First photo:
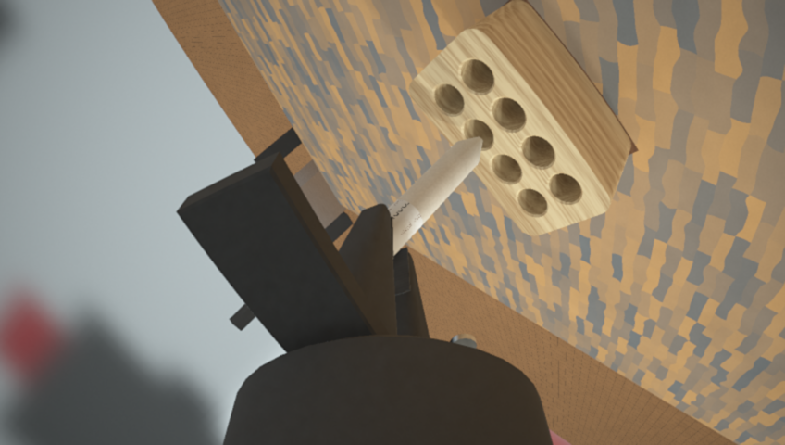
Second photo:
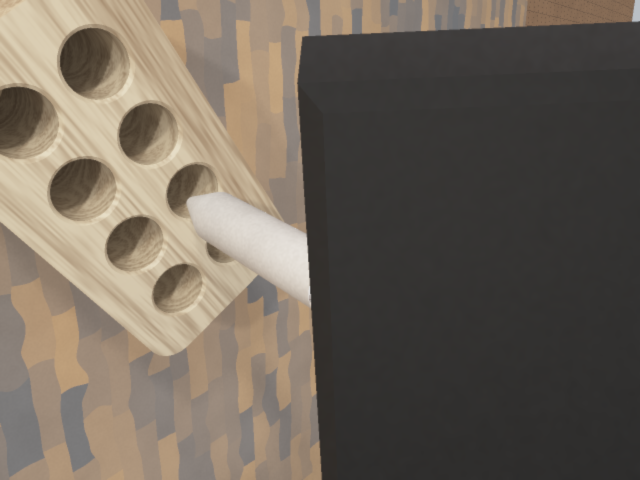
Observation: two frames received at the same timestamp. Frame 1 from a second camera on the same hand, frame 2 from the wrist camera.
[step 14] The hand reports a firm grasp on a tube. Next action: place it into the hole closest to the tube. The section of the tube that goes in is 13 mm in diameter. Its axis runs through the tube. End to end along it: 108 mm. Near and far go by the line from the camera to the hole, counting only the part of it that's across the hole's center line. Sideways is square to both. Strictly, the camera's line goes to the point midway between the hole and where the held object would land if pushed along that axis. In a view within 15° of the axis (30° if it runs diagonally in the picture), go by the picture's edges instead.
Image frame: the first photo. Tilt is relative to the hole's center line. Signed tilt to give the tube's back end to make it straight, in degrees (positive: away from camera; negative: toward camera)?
-2°
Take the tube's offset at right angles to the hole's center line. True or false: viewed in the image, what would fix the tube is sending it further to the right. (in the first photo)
False
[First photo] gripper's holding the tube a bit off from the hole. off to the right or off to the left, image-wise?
to the right
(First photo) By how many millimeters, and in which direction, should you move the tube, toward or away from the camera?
2.9 mm away from the camera
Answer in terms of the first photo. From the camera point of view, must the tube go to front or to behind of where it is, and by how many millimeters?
To behind, 2.9 mm
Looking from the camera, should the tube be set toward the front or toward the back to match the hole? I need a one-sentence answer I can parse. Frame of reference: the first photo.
It should be set toward the back.
